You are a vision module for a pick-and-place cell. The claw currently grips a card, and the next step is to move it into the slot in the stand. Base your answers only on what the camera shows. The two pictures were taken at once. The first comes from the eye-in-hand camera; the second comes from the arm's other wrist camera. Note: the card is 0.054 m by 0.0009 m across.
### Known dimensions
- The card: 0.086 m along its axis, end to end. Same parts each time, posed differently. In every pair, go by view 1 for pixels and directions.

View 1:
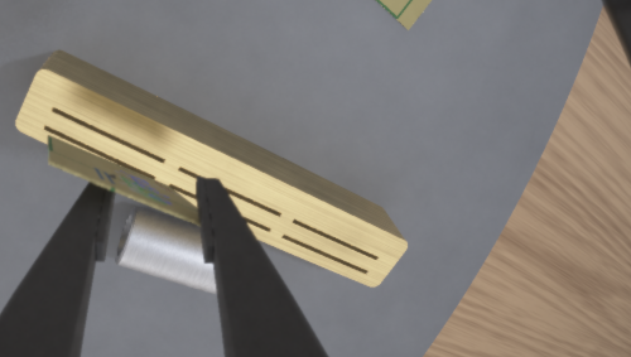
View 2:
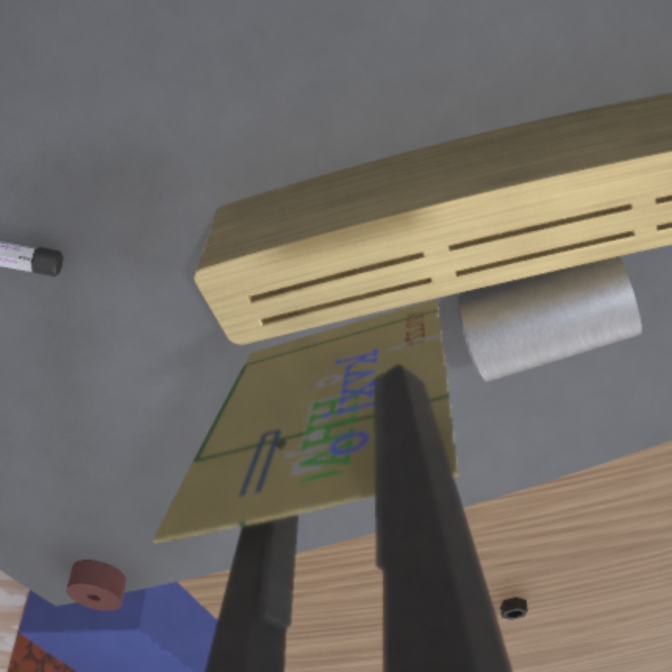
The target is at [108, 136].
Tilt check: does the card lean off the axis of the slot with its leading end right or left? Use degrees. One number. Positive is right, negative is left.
-8
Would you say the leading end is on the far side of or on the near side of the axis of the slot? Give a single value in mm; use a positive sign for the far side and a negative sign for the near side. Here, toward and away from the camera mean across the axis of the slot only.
2
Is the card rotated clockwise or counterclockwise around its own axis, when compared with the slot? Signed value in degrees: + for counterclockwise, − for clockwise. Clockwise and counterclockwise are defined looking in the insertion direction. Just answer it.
1

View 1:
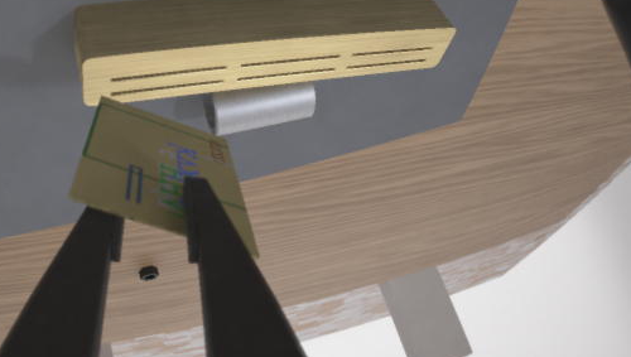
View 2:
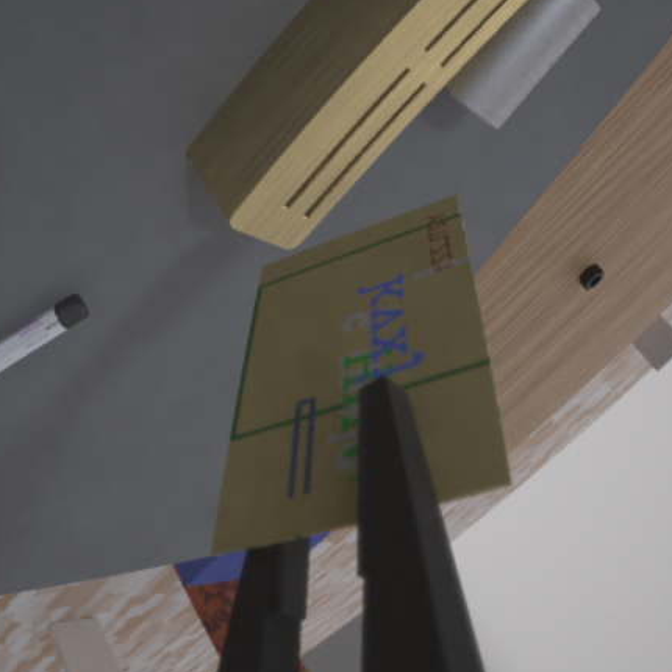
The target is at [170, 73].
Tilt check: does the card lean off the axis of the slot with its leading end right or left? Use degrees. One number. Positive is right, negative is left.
4
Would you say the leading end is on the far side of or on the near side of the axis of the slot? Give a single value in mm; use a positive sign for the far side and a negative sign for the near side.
-15
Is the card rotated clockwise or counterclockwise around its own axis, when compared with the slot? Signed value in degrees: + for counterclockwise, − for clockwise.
-20

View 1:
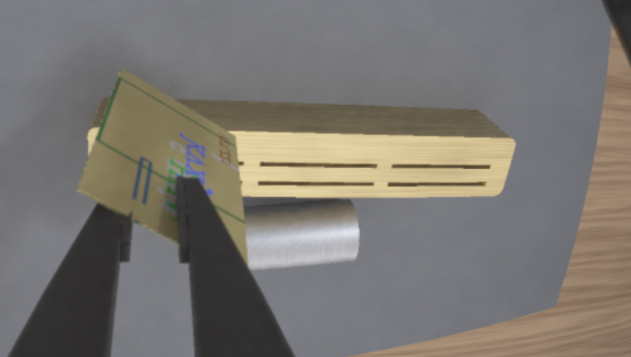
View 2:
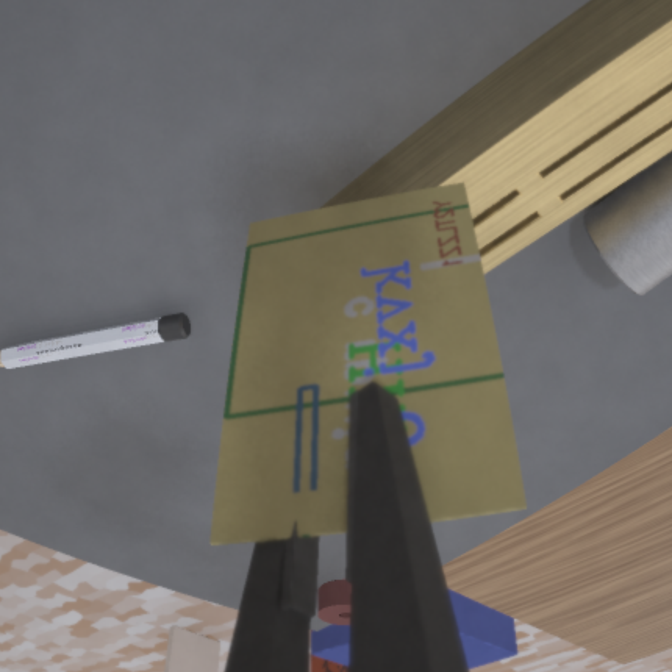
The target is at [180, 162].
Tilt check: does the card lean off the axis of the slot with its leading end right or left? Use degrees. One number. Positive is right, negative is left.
2
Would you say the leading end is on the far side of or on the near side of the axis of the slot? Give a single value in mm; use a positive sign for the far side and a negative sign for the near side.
-32
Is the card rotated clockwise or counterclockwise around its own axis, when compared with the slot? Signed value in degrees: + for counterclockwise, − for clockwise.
-31

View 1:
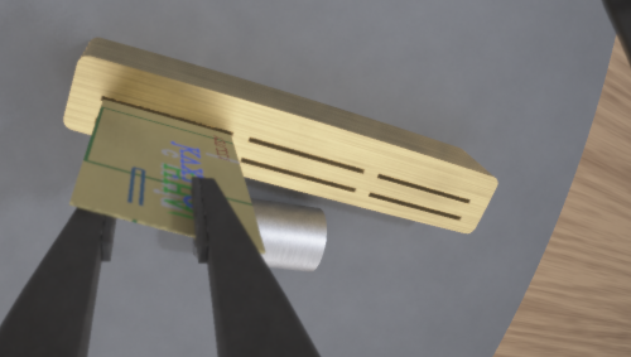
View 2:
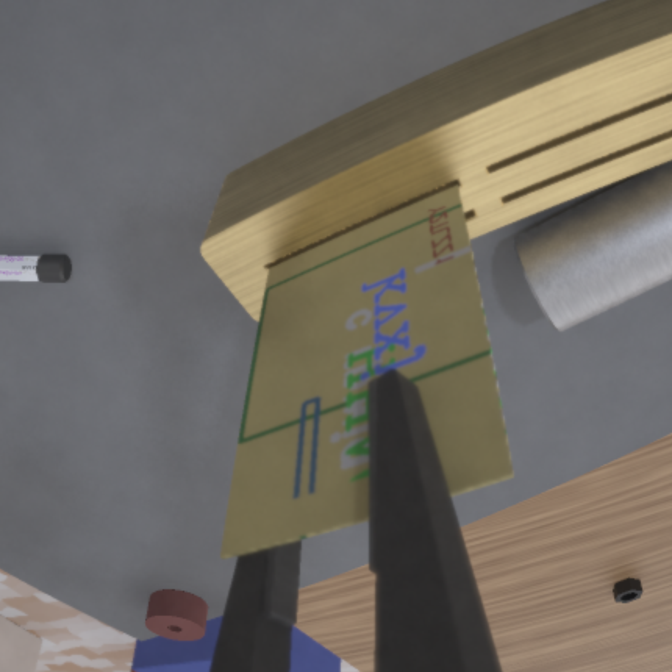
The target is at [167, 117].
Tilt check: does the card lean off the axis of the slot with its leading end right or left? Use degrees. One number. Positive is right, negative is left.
0
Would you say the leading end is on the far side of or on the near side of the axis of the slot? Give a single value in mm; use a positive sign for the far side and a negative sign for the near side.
0
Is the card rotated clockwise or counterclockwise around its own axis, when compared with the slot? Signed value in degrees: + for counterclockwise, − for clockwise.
0
